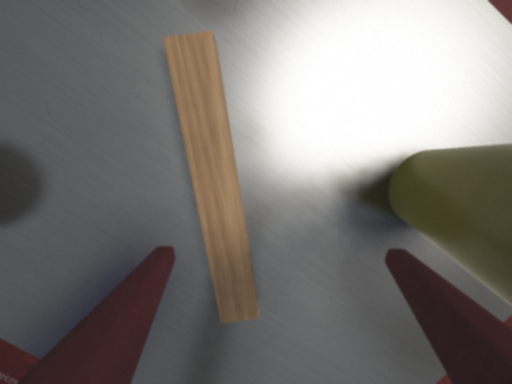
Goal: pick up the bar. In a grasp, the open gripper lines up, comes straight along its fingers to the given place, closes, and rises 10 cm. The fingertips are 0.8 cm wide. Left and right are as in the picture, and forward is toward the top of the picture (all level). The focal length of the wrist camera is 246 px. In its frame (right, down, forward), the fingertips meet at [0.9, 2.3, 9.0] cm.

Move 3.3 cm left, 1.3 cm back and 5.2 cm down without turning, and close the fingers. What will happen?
It's held firmly, and lifts cleanly.

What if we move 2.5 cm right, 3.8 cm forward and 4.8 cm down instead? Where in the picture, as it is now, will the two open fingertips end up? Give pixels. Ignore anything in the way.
[246, 142] and [393, 144]

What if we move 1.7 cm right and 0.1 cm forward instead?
[221, 249] and [433, 251]

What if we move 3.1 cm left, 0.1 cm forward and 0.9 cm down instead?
[104, 240] and [296, 242]

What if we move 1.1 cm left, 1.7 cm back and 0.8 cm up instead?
[139, 309] and [360, 312]

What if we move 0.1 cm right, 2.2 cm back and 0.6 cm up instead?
[176, 317] and [390, 319]

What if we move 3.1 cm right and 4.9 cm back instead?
[260, 363] and [448, 364]

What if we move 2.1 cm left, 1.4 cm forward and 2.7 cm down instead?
[145, 197] and [313, 199]

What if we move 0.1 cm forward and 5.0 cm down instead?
[203, 209] and [339, 211]
